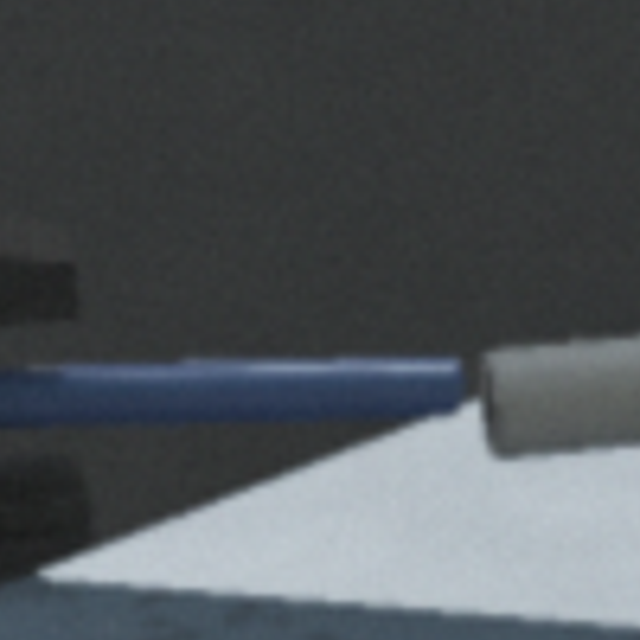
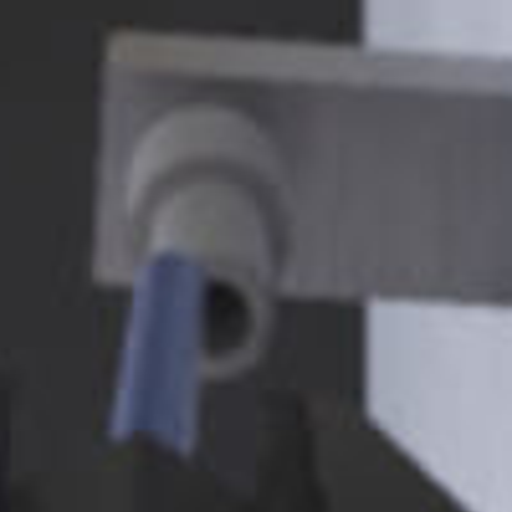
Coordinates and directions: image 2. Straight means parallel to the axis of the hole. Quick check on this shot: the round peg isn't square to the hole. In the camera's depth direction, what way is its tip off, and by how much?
Toward the camera, 6°

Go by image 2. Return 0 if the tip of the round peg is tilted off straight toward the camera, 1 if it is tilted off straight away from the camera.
0

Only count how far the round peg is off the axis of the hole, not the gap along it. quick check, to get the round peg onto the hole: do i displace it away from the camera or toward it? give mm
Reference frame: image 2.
away from the camera, 3.3 mm

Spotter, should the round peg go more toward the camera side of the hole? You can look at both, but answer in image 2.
No

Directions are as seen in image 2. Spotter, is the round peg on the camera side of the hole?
Yes

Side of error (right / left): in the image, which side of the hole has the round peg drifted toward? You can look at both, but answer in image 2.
Left

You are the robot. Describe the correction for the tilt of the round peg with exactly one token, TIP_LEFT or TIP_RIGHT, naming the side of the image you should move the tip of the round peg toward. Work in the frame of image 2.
TIP_LEFT

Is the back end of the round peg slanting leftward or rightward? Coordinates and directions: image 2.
It slants leftward.
